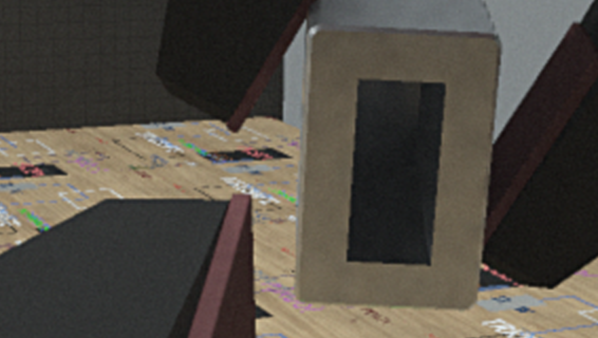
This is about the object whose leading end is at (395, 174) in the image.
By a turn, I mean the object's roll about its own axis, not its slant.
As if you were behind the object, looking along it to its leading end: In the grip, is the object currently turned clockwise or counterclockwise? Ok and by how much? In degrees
27° clockwise
